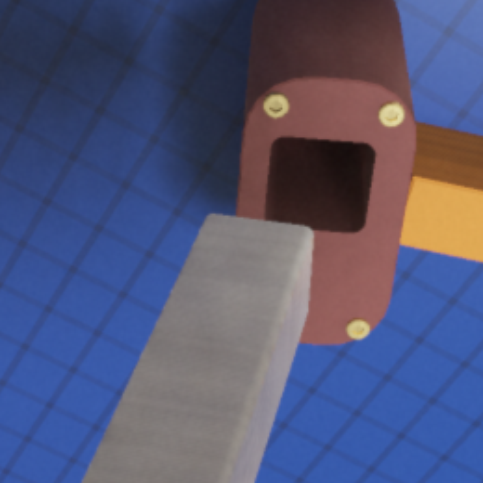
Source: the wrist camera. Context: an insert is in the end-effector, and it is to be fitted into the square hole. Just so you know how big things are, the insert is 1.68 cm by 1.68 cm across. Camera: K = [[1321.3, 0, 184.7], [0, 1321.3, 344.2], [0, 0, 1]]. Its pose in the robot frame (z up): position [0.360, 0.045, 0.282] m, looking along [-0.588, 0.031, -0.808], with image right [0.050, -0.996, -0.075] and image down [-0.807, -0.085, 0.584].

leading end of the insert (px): (257, 266)
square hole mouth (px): (318, 185)
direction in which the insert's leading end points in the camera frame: [0.25, -0.57, 0.78]
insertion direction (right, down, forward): [0.07, -0.58, 0.81]
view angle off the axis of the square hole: 29°
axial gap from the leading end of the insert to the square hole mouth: 43.6 mm
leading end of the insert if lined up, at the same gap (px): (320, 319)
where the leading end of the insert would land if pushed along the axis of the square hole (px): (264, 137)
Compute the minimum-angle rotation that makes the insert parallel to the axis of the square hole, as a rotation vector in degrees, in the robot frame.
[10, 1, 0]
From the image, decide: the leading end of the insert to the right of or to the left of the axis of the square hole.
left
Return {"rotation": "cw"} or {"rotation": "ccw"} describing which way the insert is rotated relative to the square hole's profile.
{"rotation": "ccw"}
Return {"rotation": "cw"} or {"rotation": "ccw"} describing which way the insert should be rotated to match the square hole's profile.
{"rotation": "cw"}
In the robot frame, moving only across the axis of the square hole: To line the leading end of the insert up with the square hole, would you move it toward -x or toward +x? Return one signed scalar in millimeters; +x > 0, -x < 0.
-8.9
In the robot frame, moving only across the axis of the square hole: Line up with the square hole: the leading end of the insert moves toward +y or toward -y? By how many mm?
-y, 10.9 mm
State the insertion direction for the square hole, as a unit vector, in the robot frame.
[0.00, 0.00, -1.00]
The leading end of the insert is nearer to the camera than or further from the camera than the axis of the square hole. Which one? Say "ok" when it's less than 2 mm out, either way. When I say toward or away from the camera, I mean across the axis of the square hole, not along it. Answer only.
nearer
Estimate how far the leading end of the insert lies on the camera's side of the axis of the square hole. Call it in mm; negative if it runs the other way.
+9.8
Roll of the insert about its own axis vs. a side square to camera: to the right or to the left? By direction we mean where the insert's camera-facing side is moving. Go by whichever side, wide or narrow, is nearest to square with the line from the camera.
left
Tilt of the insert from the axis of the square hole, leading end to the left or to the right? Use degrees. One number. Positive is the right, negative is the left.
+10
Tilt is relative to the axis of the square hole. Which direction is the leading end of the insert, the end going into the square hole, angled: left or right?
right
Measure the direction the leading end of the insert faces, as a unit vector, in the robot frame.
[0.02, -0.17, -0.98]
